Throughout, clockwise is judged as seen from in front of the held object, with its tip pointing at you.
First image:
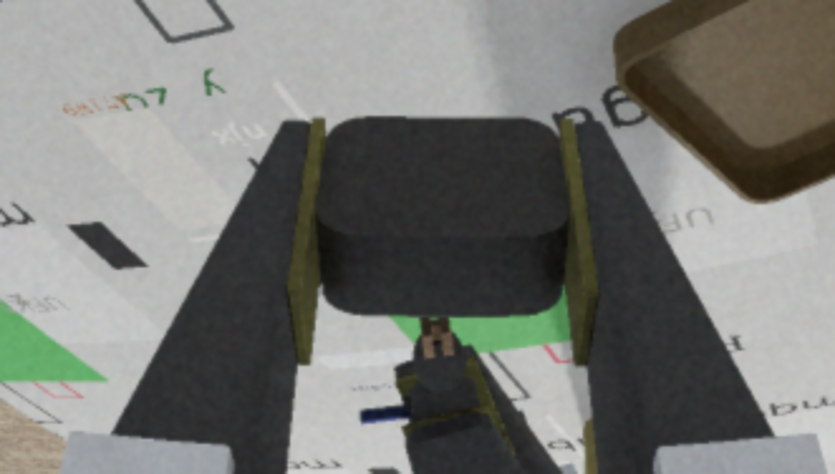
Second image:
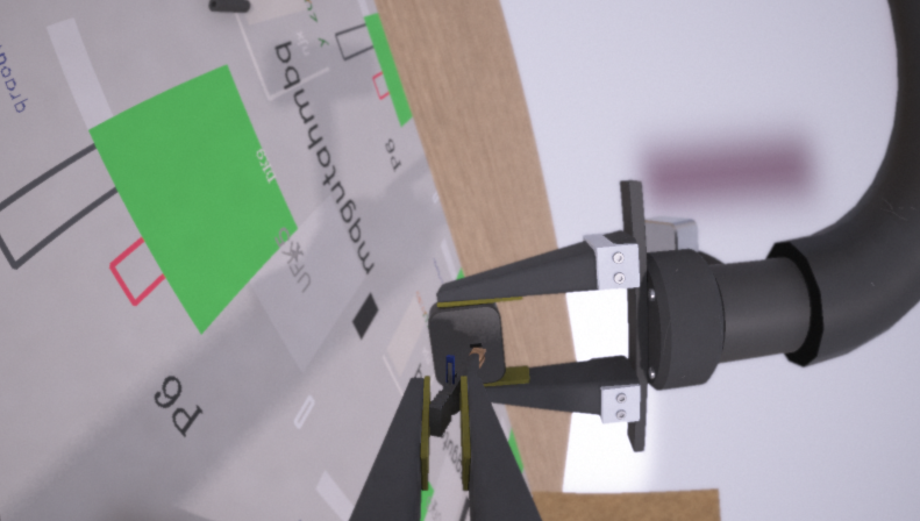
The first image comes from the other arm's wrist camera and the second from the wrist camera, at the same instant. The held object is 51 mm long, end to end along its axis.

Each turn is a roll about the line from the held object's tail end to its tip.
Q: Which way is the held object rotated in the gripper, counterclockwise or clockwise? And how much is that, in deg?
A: clockwise, 1°
